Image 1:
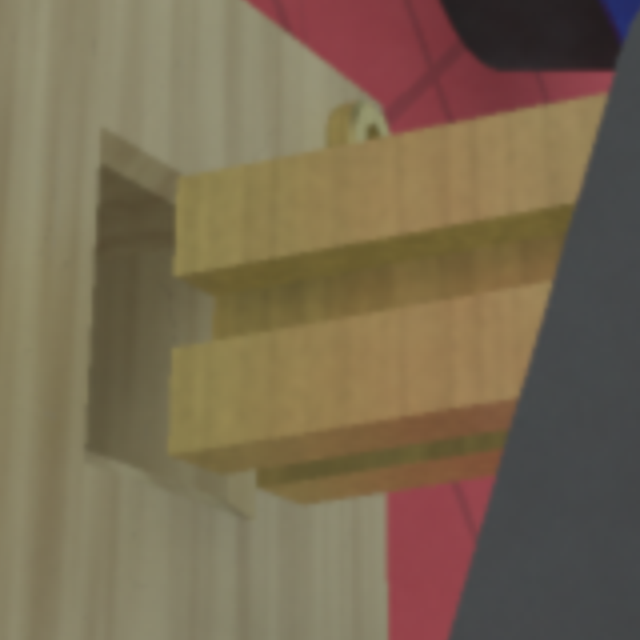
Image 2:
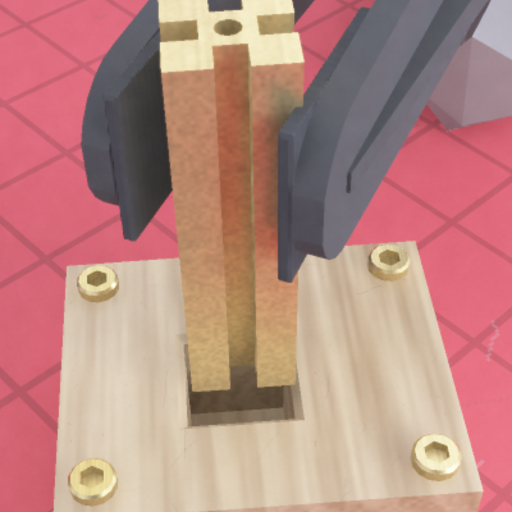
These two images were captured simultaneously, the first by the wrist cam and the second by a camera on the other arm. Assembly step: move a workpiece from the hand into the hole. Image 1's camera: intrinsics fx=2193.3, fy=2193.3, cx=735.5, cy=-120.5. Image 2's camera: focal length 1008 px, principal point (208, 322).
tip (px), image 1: (241, 345)
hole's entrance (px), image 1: (181, 330)
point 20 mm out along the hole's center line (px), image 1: (509, 271)
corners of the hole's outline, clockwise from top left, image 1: (112, 153), (250, 234), (246, 497), (98, 443)
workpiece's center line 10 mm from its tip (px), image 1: (407, 316)
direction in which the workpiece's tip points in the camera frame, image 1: [-0.95, 0.21, 0.22]
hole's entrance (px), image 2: (237, 375)
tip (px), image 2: (240, 348)
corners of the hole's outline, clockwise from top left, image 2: (183, 339), (284, 332), (295, 414), (187, 421)
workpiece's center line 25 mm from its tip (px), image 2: (235, 227)
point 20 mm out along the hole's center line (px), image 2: (233, 285)
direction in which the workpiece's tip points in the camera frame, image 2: [0.05, 0.66, 0.75]
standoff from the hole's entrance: 0.0042 m
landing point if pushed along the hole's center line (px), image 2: (240, 366)
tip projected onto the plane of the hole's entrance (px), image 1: (174, 357)
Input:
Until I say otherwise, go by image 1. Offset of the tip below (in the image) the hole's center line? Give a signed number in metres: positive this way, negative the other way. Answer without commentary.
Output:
0.0014
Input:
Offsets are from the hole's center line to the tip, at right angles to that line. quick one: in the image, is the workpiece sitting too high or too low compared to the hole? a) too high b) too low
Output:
b
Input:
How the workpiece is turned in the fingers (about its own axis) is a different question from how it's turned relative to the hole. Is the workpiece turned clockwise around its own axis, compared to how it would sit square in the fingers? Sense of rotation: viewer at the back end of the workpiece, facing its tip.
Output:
no
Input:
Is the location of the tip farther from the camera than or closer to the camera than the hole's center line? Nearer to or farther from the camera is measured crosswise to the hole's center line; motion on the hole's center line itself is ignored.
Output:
closer
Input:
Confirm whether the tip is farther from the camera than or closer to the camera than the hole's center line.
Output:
closer
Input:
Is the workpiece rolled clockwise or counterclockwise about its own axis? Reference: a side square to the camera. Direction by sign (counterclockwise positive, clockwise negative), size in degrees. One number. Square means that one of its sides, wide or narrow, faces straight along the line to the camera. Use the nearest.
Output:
-18
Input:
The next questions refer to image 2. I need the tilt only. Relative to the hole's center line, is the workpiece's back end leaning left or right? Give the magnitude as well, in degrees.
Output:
0 degrees
